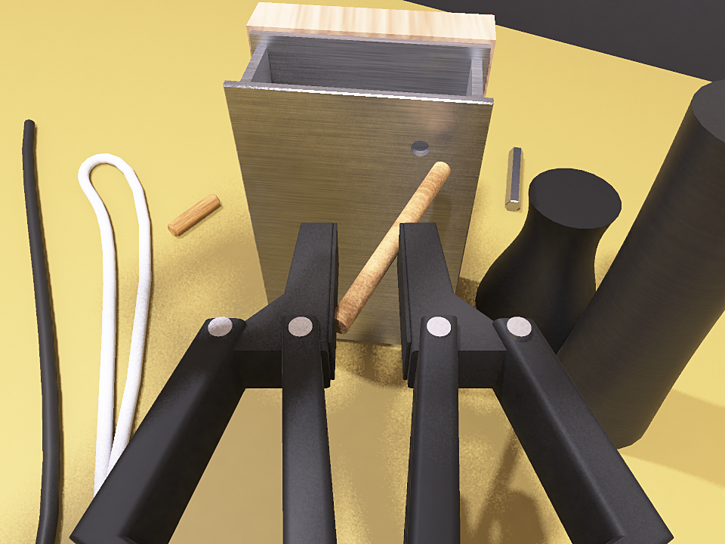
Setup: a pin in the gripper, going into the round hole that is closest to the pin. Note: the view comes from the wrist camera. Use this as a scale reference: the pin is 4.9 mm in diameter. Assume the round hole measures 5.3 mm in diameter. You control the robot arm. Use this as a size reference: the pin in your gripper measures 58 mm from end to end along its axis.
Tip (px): (442, 169)
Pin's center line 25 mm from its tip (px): (402, 228)
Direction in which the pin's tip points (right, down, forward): [0.46, -0.68, 0.57]
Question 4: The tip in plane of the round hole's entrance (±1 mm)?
No
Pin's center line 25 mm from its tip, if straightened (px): (439, 235)
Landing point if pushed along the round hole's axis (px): (442, 150)
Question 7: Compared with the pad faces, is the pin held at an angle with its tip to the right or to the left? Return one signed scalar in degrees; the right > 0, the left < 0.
28
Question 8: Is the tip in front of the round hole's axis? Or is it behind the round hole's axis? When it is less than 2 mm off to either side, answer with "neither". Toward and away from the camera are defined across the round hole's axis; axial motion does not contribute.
neither
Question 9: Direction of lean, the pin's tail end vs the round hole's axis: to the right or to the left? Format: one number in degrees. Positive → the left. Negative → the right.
21
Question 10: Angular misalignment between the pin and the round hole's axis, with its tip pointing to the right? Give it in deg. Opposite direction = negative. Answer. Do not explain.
21
